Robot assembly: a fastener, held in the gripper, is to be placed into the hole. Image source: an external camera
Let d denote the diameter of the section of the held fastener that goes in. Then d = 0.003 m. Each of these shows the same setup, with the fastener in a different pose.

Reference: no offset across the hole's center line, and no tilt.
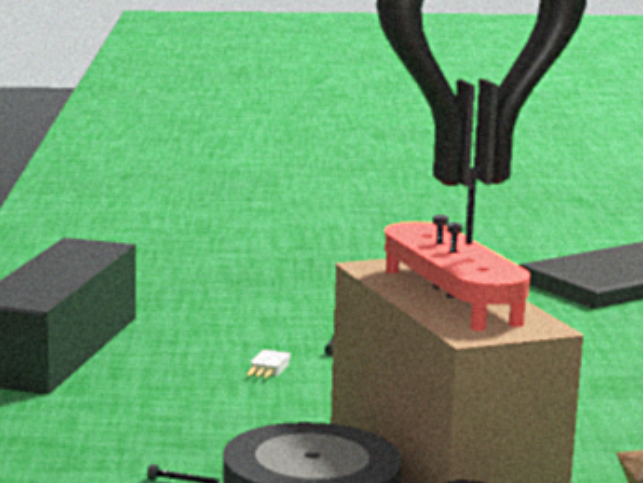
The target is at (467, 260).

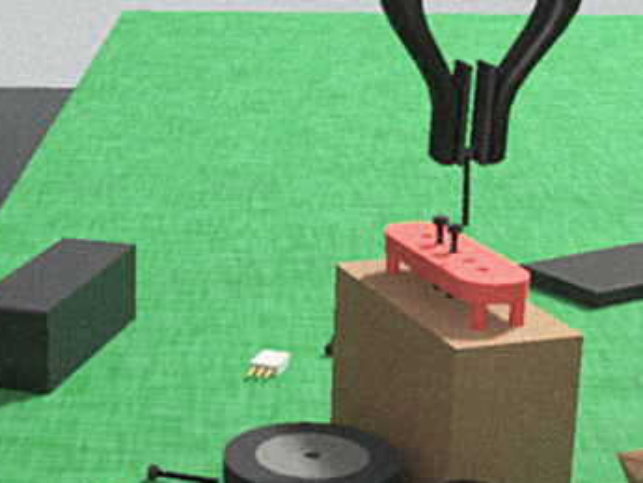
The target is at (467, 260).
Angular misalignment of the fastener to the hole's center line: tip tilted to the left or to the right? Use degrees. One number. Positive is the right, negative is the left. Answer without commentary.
2
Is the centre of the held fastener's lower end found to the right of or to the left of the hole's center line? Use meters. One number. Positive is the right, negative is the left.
-0.001
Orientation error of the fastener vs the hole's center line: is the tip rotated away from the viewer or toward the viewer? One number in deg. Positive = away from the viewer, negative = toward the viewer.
-9
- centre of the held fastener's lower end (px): (465, 226)
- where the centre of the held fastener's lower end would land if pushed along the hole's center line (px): (463, 259)

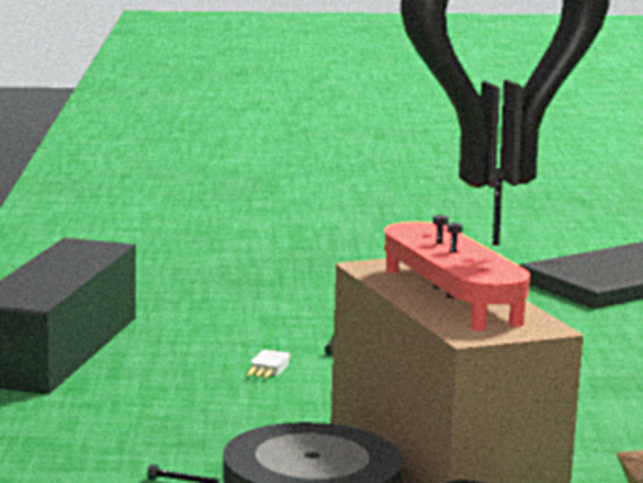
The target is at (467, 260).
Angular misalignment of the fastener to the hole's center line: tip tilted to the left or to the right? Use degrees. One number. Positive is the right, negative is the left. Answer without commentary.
1
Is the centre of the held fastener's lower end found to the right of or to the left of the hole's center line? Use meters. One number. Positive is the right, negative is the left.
0.009
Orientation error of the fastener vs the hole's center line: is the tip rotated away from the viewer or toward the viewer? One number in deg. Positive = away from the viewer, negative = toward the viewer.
2
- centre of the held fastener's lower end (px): (496, 245)
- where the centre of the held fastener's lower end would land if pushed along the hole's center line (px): (495, 258)

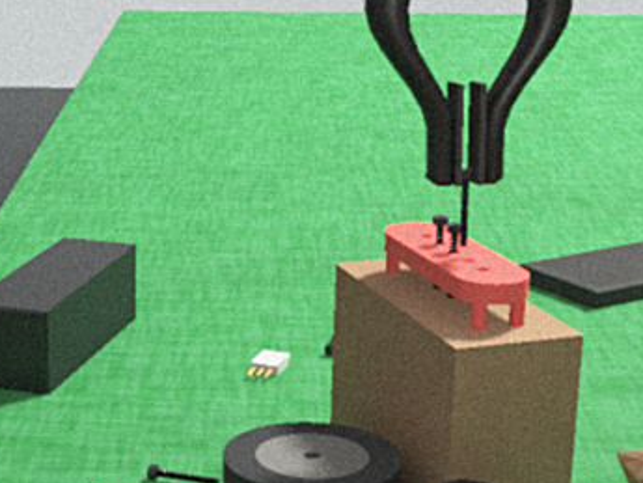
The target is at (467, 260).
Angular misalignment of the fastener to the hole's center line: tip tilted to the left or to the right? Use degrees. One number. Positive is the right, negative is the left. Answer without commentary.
2
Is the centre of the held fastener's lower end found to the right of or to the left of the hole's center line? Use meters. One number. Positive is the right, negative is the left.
-0.002
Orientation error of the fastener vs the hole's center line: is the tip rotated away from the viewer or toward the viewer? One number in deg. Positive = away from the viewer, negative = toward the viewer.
-5
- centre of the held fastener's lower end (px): (463, 246)
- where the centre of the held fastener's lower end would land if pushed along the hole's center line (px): (462, 257)

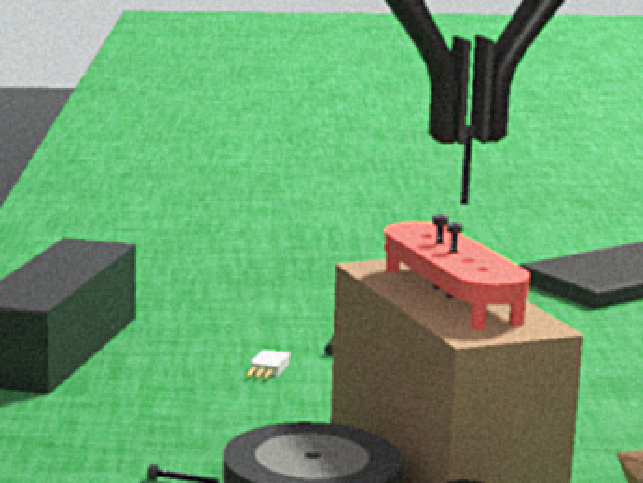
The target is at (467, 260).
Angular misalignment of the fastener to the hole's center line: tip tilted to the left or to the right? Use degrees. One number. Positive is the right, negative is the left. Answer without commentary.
0
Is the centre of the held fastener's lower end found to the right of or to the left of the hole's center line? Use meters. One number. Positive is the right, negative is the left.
-0.002
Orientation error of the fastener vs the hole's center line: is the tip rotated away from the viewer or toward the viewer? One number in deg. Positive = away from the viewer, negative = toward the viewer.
0
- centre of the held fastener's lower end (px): (464, 204)
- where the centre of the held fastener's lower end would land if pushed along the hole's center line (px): (460, 263)
